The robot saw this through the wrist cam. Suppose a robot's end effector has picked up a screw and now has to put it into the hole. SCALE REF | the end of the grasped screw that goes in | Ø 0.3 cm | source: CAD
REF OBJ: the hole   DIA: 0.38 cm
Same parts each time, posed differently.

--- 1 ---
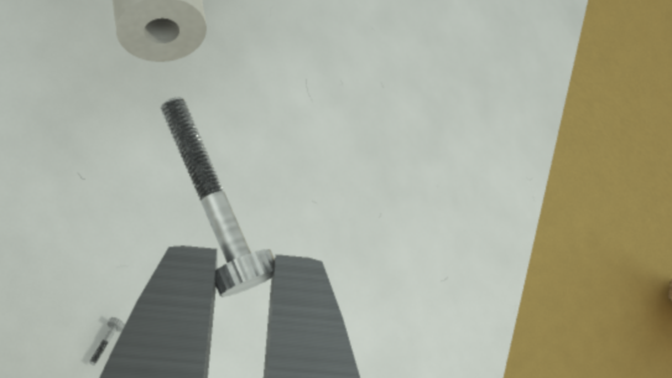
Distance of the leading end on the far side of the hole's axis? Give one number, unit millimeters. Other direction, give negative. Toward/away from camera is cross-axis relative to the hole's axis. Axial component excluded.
6.9

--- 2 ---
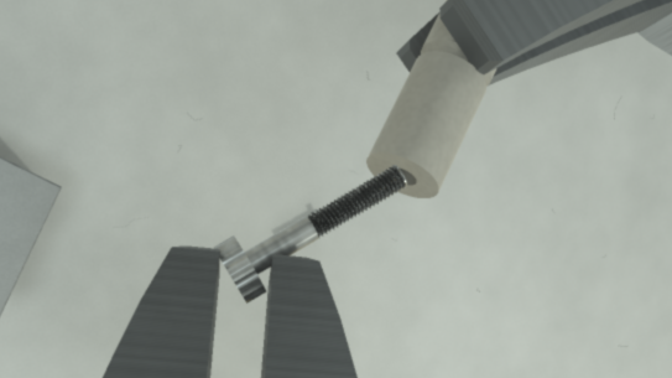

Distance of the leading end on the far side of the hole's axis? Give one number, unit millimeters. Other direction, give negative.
-6.2

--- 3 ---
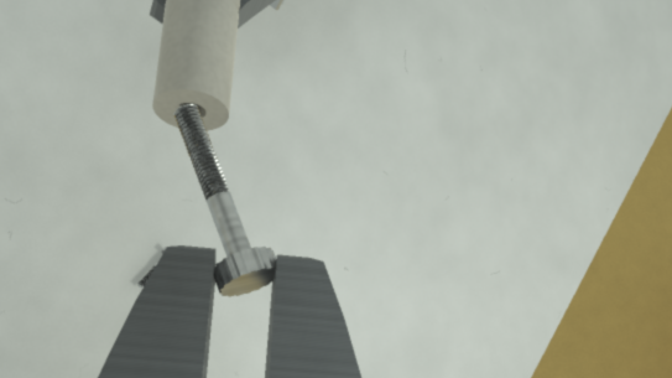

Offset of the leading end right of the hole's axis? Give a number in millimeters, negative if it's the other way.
-0.6

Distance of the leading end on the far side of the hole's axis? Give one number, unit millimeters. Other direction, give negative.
-6.8

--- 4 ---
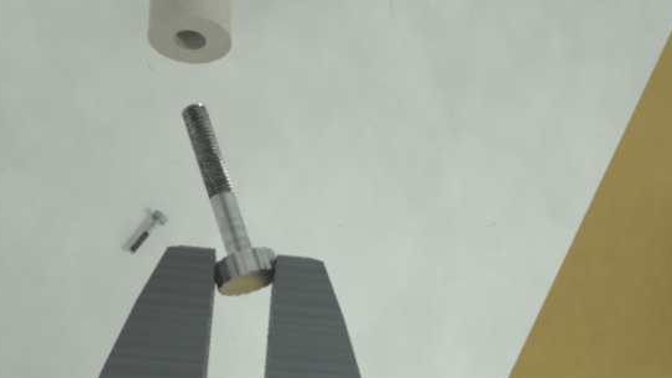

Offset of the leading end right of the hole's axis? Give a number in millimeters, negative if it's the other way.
0.8

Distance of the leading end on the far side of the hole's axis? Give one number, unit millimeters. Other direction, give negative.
3.6

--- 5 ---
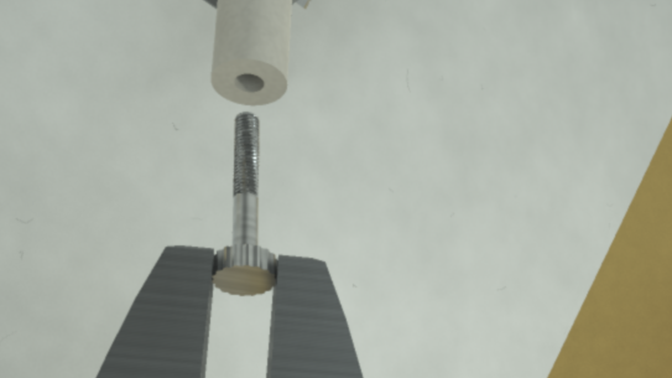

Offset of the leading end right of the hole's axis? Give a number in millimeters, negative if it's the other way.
0.0

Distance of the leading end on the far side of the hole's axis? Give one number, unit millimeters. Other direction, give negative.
-1.0

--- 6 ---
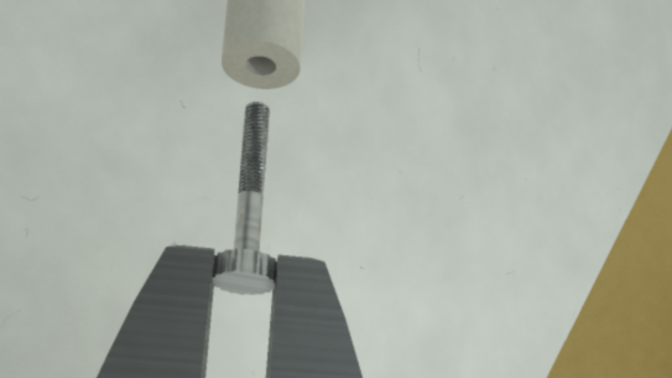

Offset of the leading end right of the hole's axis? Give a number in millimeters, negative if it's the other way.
0.0

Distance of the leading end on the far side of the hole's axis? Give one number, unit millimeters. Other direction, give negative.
0.0

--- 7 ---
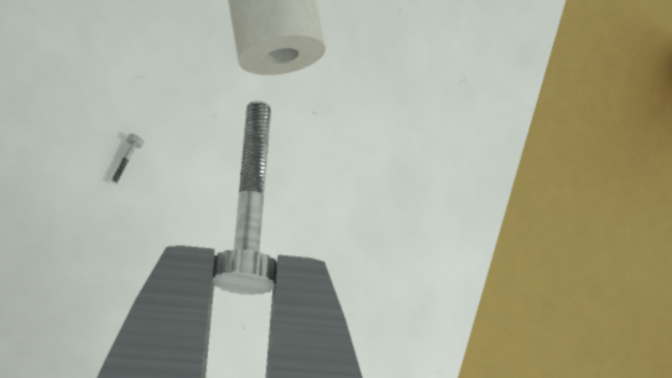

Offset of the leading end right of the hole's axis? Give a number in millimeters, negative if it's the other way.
-3.5

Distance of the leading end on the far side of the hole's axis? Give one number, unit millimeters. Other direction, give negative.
8.9

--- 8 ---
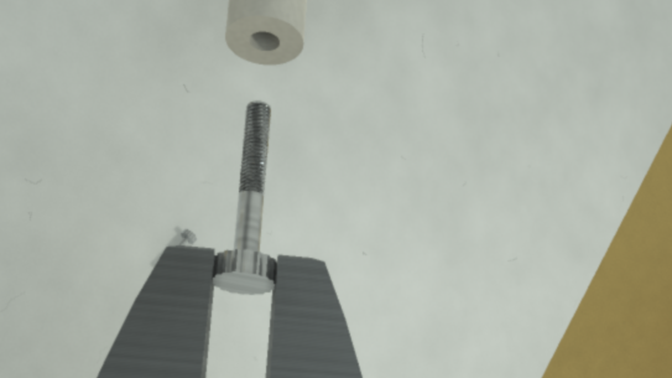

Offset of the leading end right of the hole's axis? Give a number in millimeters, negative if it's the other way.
0.0

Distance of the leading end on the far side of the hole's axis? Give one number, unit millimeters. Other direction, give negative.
0.0
